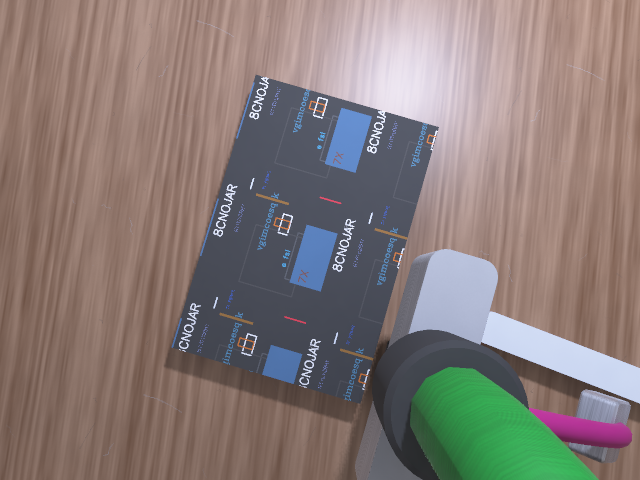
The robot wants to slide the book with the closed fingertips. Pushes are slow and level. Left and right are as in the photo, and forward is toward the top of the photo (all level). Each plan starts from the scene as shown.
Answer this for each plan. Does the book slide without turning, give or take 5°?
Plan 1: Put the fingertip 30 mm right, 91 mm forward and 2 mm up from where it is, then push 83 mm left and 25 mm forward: No.
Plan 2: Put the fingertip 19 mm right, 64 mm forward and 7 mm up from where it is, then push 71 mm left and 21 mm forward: Yes.
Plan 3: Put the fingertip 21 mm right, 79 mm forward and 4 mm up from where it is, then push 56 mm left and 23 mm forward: No.
